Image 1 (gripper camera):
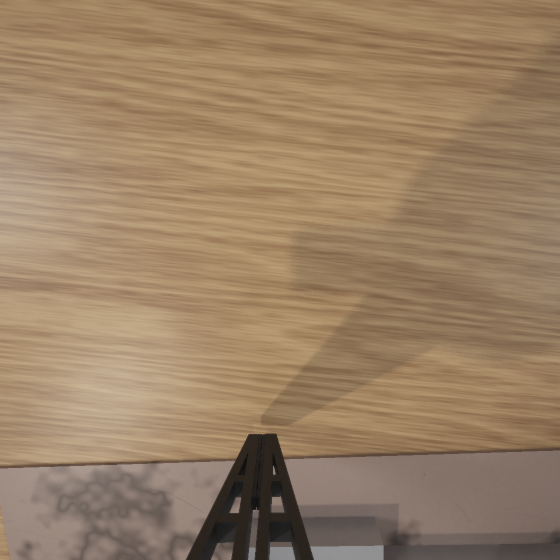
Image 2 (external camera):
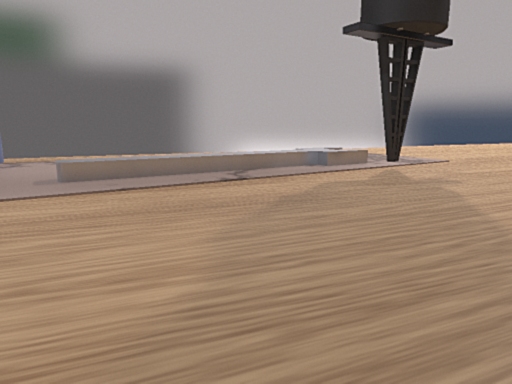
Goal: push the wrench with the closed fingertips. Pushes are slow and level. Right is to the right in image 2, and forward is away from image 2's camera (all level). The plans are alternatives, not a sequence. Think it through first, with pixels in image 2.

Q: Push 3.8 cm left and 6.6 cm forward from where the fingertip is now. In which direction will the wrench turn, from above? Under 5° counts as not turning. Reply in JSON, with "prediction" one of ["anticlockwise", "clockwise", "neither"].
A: Center of mass: (246, 160)
Path: (392, 161) to (336, 155)
Looking along the push, its line passes 11.8 cm right of the center of mass.
Pushing on the right turns it counterclockwise.
Answer: {"prediction": "anticlockwise"}

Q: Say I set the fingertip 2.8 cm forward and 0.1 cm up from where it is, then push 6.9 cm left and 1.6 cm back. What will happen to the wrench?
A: Center of mass: (246, 160)
Path: (382, 157) to (315, 158)
The line of the push goes through the center of mass.
That leaves almost no lever to turn it.
Answer: It slides along with almost no turn.

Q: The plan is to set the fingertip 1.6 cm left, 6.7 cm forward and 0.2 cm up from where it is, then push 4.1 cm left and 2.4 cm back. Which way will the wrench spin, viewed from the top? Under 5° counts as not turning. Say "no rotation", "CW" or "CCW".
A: Center of mass: (246, 160)
Path: (356, 153) to (322, 155)
The line of the push goes through the center of mass.
That leaves almost no lever to turn it.
Answer: no rotation

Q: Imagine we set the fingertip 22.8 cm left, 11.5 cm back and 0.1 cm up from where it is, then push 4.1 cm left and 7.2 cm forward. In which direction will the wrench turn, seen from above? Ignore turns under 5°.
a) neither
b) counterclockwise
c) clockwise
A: Center of mass: (246, 160)
Path: (90, 180) to (79, 166)
Looking along the push, its line passes 13.7 cm left of the center of mass.
Pushing on the left turns it clockwise.
Answer: c

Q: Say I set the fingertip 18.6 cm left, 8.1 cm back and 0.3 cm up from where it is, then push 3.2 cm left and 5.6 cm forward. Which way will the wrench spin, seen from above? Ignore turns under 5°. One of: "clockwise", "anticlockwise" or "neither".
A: Center of mass: (246, 160)
Path: (171, 169) to (148, 161)
Looking along the push, its line passes 8.3 cm left of the center of mass.
Pushing on the left turns it clockwise.
Answer: clockwise

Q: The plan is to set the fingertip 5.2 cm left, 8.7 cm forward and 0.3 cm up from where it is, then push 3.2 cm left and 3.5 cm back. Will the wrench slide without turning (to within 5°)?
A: Center of mass: (246, 160)
Path: (320, 151) to (295, 153)
Looking along the push, its line passes 0.1 cm left of the center of mass.
That leaves almost no lever to turn it.
Answer: Yes.

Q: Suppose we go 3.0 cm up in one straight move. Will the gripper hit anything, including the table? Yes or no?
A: Path of the gripper's tip: (392, 161) to (395, 128)
Height above the table: 0.6 cm to 3.6 cm
Nothing is in the way.
Answer: No

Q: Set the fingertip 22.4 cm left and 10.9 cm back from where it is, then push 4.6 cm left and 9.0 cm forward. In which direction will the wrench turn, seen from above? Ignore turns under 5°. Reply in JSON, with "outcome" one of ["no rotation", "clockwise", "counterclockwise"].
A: Center of mass: (246, 160)
Path: (101, 180) to (92, 164)
Looking along the push, its line passes 12.7 cm left of the center of mass.
Pushing on the left turns it clockwise.
Answer: {"outcome": "clockwise"}
